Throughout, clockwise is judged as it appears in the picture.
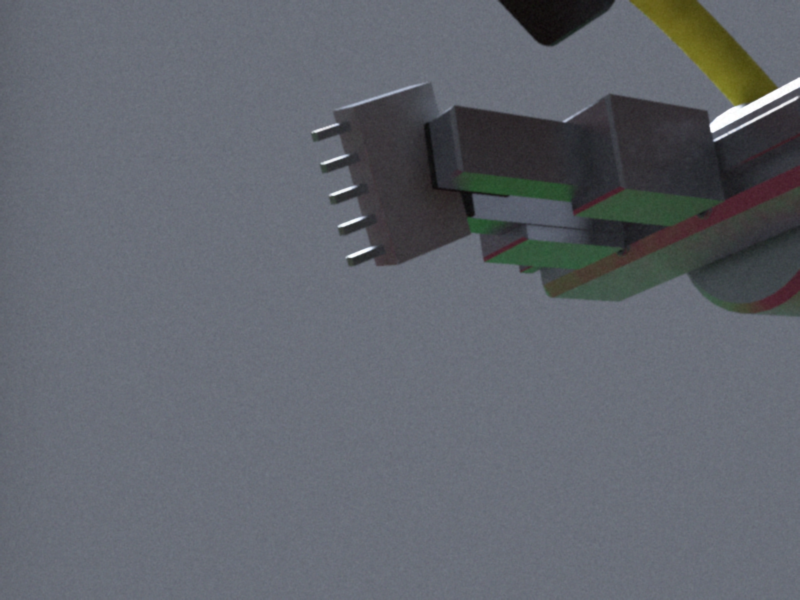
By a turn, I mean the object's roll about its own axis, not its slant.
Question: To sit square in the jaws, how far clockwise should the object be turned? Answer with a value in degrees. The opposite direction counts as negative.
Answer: -15.9

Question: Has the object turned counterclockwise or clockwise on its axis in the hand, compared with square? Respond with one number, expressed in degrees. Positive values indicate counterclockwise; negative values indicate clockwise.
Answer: -15.9

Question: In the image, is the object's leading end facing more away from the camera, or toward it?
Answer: Toward
